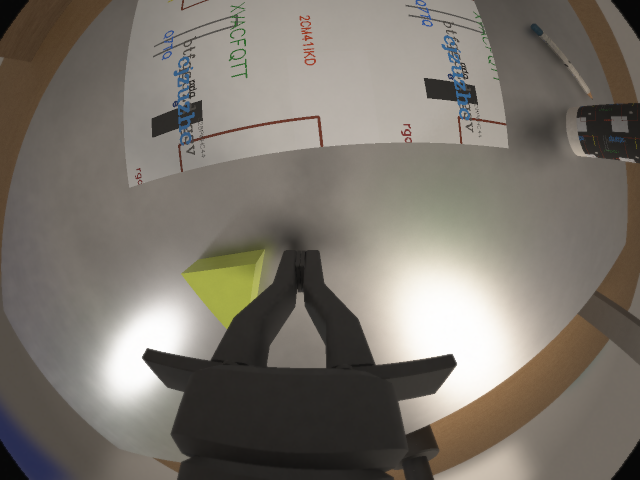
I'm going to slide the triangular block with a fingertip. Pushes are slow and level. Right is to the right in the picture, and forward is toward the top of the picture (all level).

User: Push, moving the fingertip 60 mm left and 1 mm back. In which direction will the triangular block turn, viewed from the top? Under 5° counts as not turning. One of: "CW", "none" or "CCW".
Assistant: CCW

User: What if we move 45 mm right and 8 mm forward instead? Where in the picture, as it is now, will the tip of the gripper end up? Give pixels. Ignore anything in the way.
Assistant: [375, 250]

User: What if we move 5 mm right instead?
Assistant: [309, 263]

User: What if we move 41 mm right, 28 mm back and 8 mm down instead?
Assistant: [362, 295]

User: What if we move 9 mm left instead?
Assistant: [286, 263]

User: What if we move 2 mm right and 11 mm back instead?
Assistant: [306, 279]

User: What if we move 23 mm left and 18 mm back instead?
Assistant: [267, 289]
